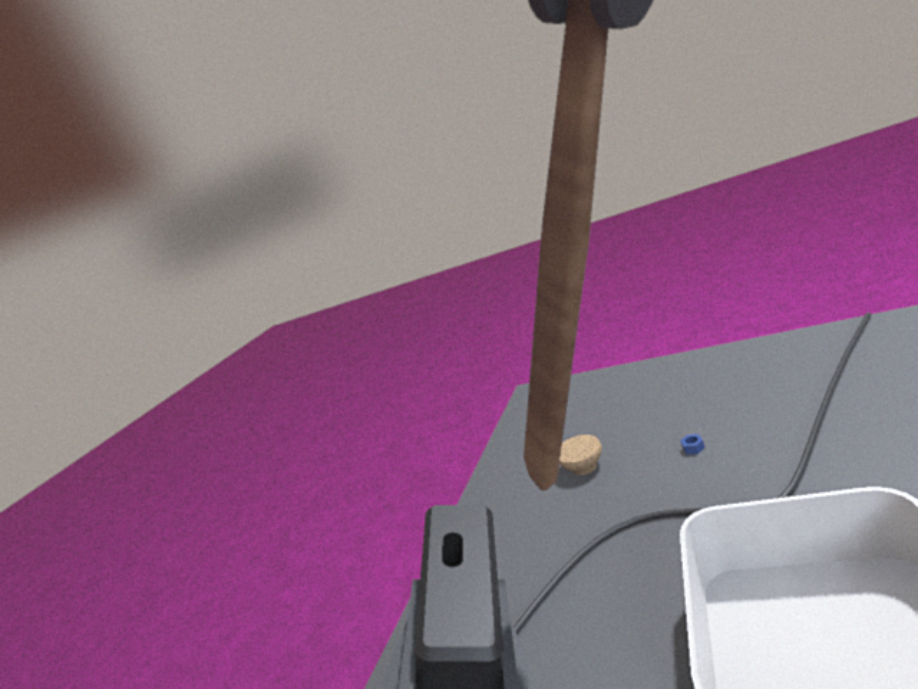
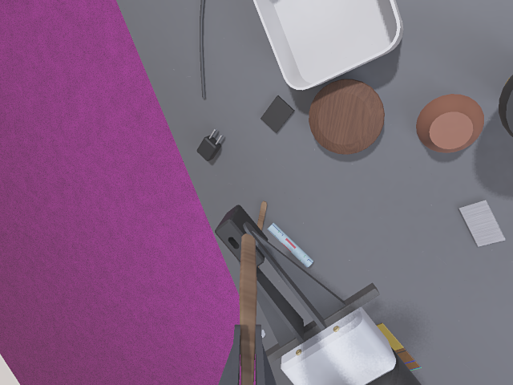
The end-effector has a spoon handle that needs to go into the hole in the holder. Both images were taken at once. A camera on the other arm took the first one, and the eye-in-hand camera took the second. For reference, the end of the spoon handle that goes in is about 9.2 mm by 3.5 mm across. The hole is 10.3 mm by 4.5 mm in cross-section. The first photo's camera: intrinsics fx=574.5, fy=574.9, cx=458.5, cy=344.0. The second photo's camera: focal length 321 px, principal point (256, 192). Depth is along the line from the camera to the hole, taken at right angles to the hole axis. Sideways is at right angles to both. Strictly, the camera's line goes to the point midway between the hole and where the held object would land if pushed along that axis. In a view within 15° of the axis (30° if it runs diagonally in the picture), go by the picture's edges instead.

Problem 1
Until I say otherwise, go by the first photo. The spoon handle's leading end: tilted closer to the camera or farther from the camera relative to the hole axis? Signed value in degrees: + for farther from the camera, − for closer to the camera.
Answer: 11
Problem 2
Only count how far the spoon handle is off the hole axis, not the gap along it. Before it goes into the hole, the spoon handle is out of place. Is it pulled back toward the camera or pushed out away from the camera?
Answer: Pushed out
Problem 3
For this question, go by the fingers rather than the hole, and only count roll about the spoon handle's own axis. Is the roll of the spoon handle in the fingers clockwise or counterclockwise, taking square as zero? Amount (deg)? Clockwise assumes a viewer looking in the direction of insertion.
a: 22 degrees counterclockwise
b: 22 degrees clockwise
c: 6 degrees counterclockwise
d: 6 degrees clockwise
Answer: b
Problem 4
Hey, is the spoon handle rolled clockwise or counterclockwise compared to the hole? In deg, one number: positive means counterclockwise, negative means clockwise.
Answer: 28
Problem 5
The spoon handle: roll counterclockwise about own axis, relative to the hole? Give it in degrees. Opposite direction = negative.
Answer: 28
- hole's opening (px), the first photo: (452, 549)
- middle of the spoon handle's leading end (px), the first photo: (538, 480)
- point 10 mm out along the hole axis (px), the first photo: (452, 511)
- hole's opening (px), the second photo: (233, 242)
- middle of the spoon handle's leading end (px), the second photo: (248, 235)
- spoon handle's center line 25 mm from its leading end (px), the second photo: (248, 257)
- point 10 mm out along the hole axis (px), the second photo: (231, 248)
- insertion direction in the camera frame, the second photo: [0.10, -0.21, 0.97]
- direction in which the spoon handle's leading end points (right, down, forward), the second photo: [-0.02, -0.36, 0.93]
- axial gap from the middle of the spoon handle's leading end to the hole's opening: 16.9 mm
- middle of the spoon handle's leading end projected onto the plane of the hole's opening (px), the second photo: (251, 227)
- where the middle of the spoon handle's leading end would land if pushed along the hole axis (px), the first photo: (534, 545)
